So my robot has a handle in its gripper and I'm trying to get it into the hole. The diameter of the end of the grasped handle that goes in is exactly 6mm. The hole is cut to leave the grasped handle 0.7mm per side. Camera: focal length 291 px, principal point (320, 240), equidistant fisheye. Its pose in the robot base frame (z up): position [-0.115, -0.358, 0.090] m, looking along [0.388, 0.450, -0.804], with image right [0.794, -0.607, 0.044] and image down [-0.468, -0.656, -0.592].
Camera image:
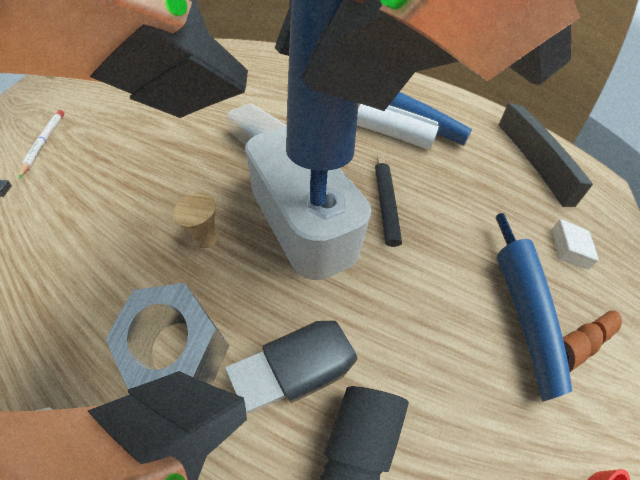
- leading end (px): (317, 201)
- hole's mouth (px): (326, 200)
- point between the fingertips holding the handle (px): (325, 74)
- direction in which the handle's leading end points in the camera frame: [-0.04, 0.60, 0.80]
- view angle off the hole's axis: 44.3°
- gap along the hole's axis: 0.8 mm
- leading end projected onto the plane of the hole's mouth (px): (317, 202)
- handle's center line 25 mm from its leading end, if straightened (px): (320, 145)
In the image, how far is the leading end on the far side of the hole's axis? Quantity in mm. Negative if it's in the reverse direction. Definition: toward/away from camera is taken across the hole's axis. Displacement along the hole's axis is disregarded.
-1.5
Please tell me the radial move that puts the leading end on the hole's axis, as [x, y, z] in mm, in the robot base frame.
[3.5, -1.0, 0.0]
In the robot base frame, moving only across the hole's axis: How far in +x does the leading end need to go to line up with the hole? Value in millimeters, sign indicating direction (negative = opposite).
+3.5
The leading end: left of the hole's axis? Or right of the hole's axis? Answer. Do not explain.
left
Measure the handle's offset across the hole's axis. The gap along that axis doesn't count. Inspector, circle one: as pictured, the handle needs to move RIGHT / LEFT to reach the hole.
Right
